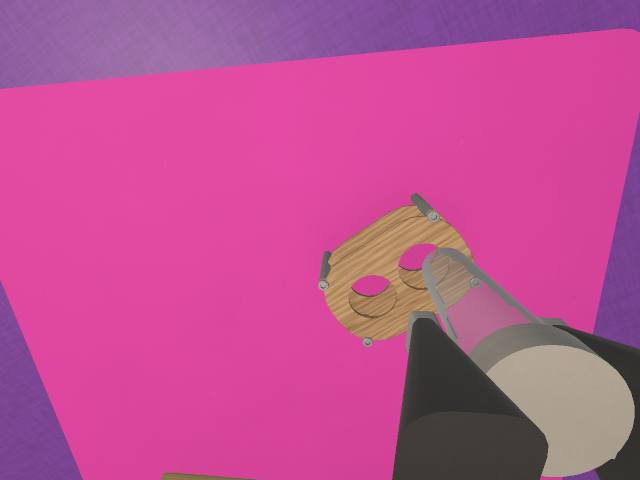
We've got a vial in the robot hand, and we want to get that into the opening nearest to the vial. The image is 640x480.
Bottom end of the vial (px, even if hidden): (445,269)
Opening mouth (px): (423,267)
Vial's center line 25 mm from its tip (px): (460,289)
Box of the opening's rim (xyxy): [398, 243, 449, 289]
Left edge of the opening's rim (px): (398,266)
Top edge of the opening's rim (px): (426,243)
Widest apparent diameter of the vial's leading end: 44 px
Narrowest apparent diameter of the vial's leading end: 40 px
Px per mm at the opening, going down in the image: 2.1
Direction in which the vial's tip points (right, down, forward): [0.17, -0.17, 0.97]
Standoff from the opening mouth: 14.7 mm
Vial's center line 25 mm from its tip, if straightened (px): (467,300)
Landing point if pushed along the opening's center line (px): (436,256)
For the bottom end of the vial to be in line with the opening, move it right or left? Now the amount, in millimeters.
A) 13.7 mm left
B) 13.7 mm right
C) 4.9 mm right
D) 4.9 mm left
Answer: D
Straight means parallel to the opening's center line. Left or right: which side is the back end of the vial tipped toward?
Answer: Left
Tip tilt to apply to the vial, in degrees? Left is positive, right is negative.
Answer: +6°
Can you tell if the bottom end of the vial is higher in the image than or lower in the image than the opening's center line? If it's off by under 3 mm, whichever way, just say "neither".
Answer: Higher
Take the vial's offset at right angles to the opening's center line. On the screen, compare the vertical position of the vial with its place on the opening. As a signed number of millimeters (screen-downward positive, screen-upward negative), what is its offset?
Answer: -5.3 mm
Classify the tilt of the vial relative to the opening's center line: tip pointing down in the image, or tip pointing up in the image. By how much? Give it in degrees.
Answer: 9° down
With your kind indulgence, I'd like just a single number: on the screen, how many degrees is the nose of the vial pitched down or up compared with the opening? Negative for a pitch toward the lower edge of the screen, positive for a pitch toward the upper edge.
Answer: -9°
